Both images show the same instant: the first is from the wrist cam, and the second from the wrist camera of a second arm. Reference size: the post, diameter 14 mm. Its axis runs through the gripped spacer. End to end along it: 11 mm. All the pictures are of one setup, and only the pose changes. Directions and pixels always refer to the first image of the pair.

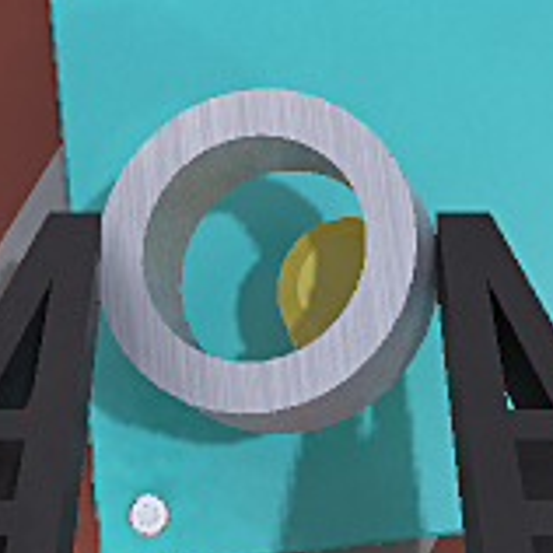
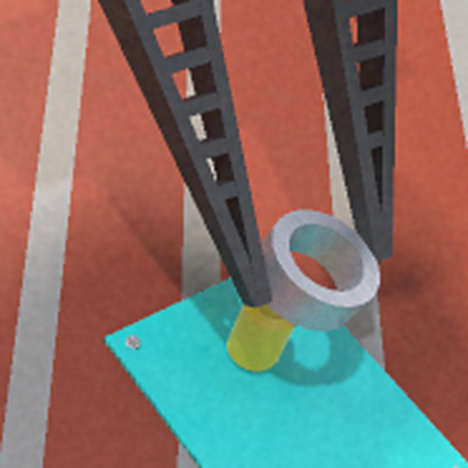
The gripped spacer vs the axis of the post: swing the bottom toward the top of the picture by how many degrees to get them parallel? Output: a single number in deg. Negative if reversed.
6
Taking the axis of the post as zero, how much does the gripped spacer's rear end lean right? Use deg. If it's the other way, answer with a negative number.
-12
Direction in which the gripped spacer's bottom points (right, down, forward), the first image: [0.26, 0.35, 0.90]

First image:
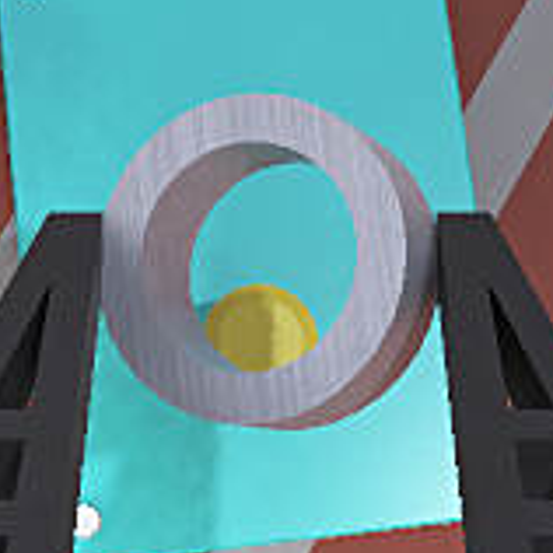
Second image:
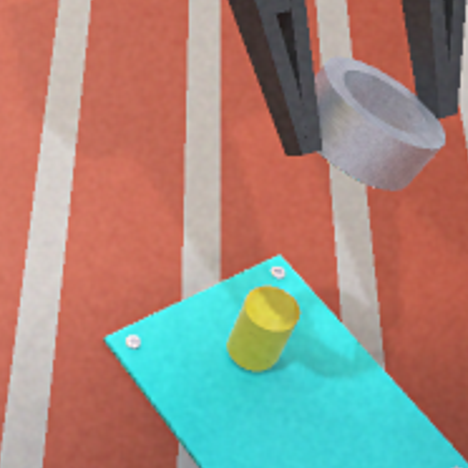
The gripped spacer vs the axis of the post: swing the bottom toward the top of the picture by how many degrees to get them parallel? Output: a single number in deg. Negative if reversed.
-1
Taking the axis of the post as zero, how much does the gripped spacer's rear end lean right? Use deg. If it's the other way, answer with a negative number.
-23
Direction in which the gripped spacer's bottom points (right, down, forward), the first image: [0.35, 0.23, 0.91]

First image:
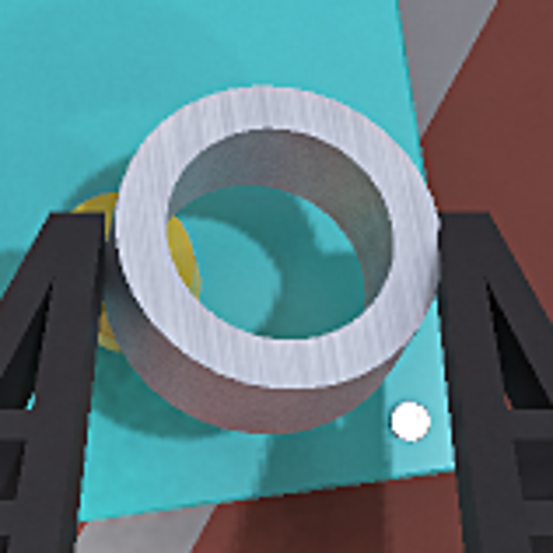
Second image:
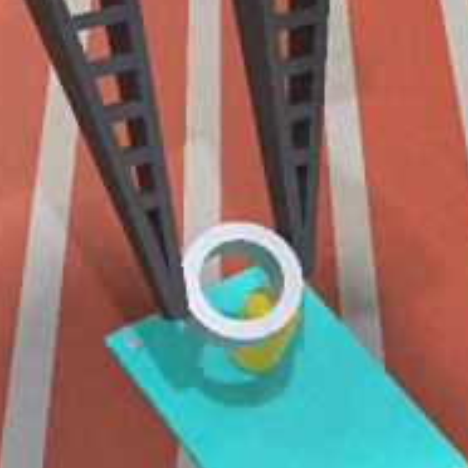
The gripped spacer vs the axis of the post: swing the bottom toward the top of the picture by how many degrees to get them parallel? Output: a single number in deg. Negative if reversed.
18
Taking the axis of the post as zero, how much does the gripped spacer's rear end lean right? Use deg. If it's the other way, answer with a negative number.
11
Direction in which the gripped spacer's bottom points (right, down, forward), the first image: [-0.18, 0.52, 0.84]

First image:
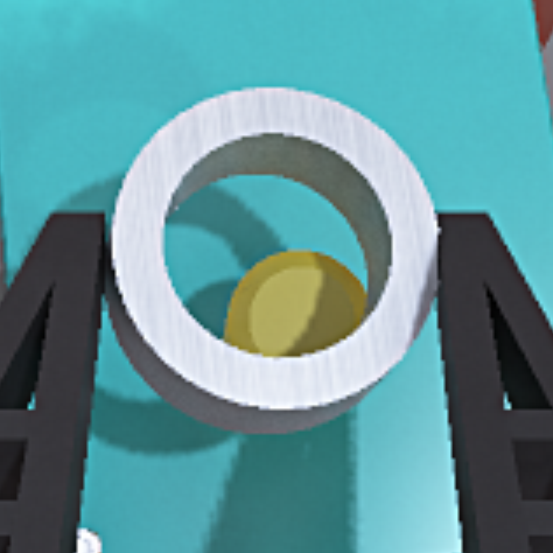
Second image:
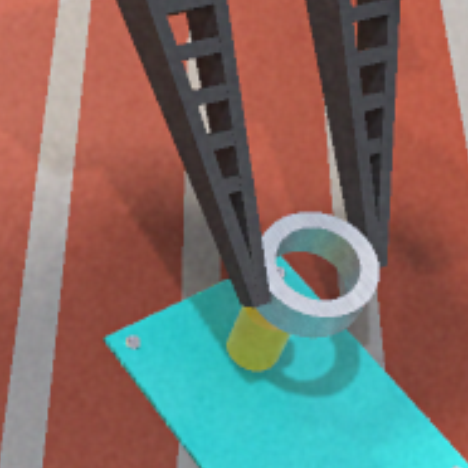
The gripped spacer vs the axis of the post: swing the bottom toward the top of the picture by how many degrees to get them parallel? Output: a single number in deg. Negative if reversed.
6
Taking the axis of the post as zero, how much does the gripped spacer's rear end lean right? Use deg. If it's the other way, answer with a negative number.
5
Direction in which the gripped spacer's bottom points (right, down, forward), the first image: [-0.14, 0.39, 0.91]

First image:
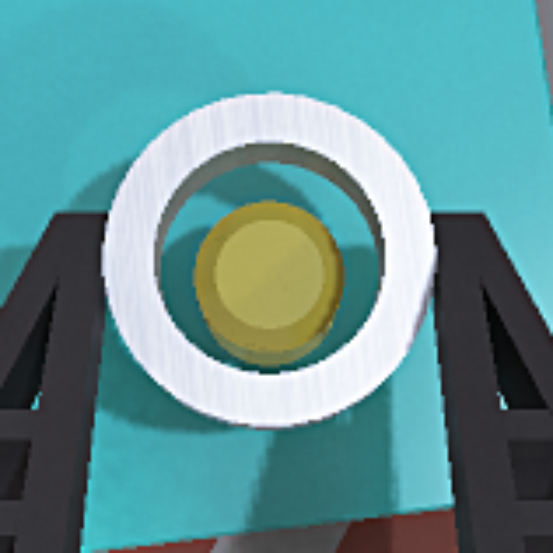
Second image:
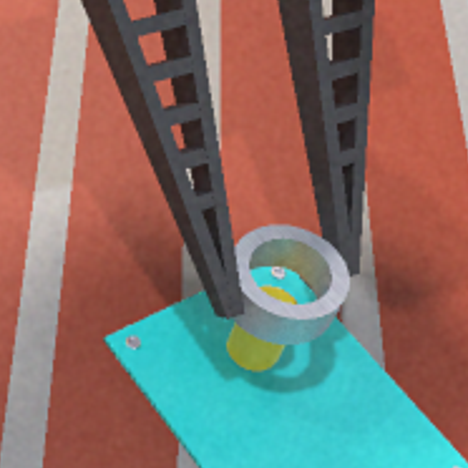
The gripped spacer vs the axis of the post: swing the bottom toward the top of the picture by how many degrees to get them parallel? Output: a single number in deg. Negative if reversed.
0
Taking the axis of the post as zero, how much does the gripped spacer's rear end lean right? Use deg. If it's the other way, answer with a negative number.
0
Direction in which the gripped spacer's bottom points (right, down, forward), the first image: [0.00, 0.24, 0.97]
